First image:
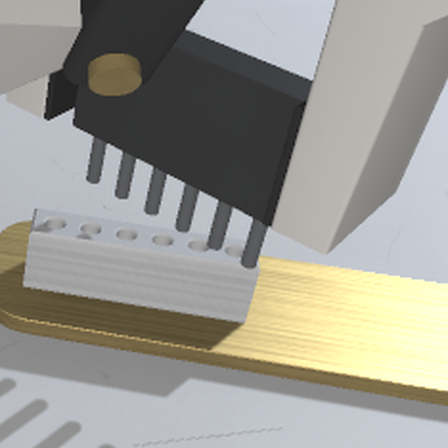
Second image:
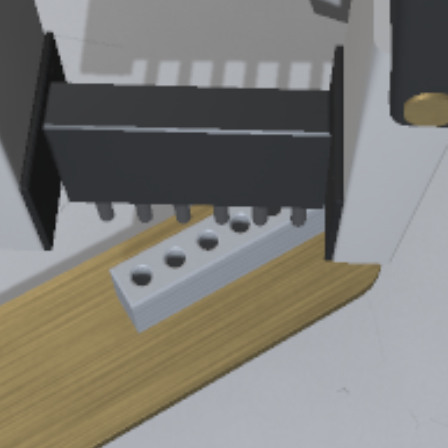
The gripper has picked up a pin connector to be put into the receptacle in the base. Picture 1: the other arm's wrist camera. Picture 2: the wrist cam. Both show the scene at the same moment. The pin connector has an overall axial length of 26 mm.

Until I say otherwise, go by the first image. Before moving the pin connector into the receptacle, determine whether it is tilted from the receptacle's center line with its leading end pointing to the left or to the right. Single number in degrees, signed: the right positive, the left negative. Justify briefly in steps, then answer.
Leading end at [166, 219]
20 mm back along its center line: [195, 93]
If it were straight, that would be at [194, 91]
The difference has a component of 2.1 px to the right
At about 8.08 px/mm, that's 2.1 / 8.08 = 0.3 mm
Its top leans asin(0.3 / 20) = 1° that way, so its leading end points to the left
=> -1
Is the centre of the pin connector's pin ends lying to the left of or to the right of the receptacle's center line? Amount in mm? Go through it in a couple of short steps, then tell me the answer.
Leading end at [166, 219], receptacle at [143, 236]
Gap along the axis ≈ 4.4 mm
Pushed straight in, it lands at [161, 244]
Its miss has a component of 18.6 px to the right
Scale that way ≈ 7.25 px/mm
Offset = 18.6 / 7.25 = 2.6 mm
=> right, 2.6 mm
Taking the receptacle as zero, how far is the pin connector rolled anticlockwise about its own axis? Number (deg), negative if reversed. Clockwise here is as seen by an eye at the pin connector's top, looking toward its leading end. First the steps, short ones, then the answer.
Across its leading end, its midline runs from [89, 177] to [252, 266]
Matched to the receptacle, that would run from [70, 203] to [265, 235]
So it's rolled about 33° clockwise
=> -33
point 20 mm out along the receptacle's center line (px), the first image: [168, 113]
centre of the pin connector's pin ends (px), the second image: [202, 217]
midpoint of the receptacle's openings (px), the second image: [224, 231]
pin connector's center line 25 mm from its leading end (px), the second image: [189, 114]
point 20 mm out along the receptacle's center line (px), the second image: [221, 158]
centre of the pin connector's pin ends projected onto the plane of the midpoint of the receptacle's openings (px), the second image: [203, 232]
